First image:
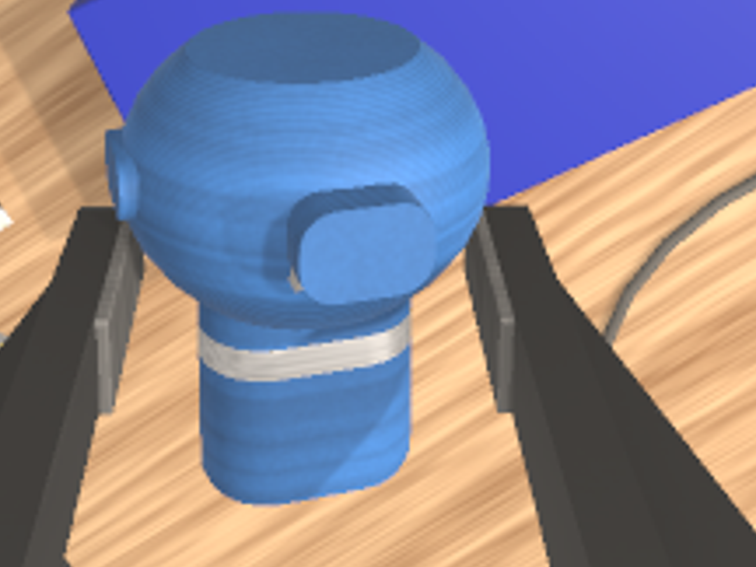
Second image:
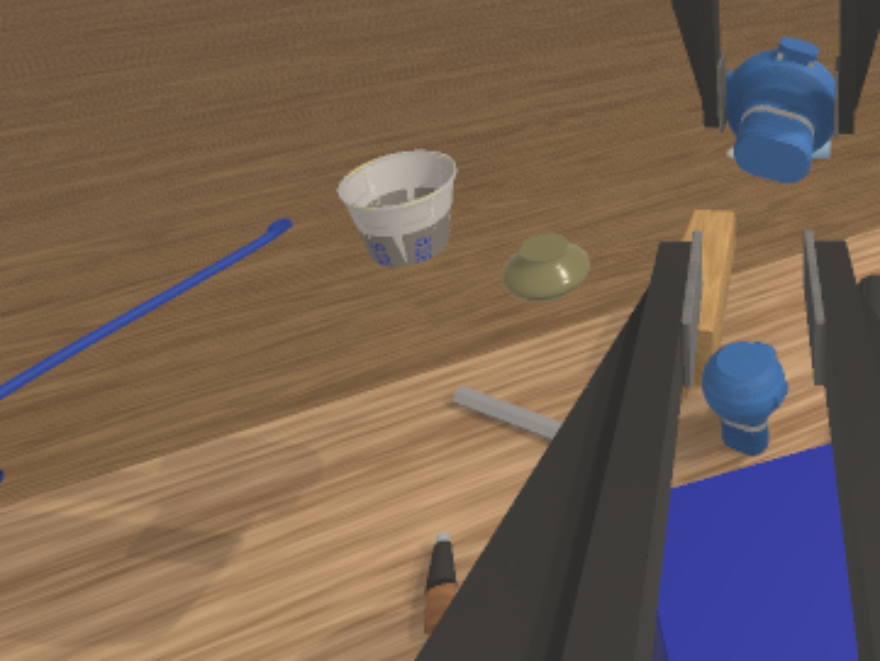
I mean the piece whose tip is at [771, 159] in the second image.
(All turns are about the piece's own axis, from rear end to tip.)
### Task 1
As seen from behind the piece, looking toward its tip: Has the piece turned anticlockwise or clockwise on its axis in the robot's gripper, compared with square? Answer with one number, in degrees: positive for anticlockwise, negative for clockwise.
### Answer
15

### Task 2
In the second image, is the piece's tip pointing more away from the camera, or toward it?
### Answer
Toward
